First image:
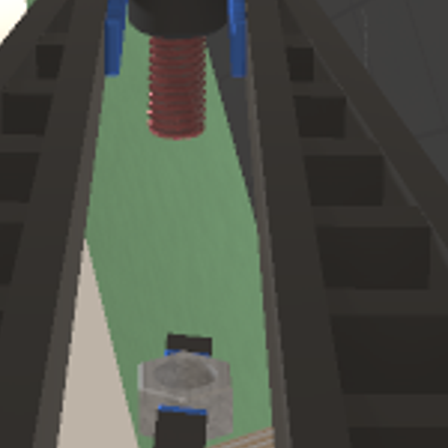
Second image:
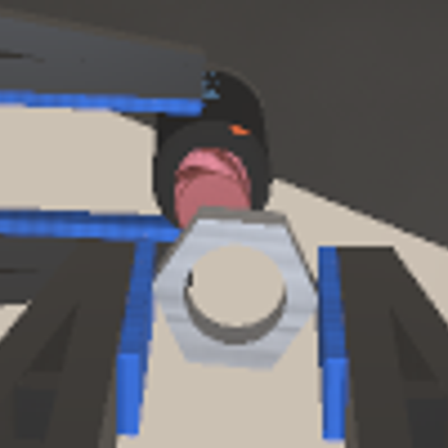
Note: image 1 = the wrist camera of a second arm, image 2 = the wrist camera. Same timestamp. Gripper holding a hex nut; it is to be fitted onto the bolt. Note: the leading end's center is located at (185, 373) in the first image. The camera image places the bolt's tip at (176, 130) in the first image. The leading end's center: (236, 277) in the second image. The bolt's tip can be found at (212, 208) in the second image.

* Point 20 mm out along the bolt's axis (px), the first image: (175, 315)
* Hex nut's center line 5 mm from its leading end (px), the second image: (235, 294)
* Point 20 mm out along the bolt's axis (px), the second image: (214, 267)
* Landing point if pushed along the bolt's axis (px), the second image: (230, 196)
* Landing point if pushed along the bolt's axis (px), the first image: (187, 125)
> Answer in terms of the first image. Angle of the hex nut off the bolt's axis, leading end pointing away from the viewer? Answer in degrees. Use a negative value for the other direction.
2
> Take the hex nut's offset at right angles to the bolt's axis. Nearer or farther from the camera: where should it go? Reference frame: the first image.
nearer
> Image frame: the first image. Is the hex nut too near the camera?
No
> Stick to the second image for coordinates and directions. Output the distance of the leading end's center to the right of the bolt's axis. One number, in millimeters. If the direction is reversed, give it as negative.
1.4
